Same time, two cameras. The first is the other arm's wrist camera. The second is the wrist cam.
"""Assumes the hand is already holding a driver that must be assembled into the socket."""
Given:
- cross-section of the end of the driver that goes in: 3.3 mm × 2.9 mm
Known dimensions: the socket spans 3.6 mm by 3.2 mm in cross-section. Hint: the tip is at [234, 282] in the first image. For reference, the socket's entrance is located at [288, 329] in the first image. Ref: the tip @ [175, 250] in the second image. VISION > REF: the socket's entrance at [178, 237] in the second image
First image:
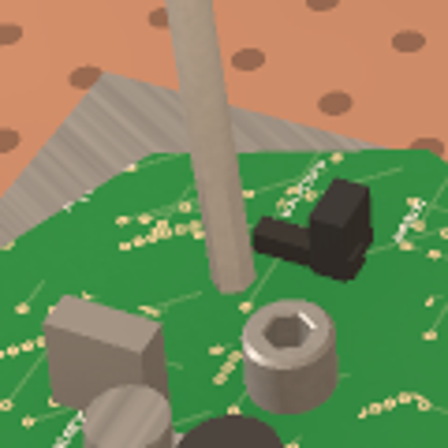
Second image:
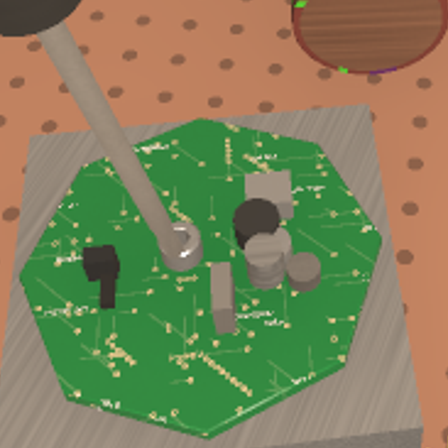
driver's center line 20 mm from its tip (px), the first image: [196, 52]
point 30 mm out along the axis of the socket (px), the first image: [263, 10]
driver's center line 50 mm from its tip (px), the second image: [79, 80]
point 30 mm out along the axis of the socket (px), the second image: [149, 124]
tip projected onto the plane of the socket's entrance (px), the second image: [177, 260]
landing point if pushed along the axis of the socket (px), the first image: [237, 312]
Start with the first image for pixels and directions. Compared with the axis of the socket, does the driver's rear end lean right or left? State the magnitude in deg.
left, 4 degrees
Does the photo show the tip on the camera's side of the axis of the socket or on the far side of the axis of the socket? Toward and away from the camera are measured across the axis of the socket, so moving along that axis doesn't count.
far side
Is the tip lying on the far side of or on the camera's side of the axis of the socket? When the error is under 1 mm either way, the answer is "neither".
far side
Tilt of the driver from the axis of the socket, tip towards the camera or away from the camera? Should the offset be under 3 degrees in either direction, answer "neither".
towards
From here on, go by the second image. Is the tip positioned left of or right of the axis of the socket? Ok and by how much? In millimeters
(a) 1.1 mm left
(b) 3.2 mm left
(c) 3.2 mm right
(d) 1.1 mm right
a
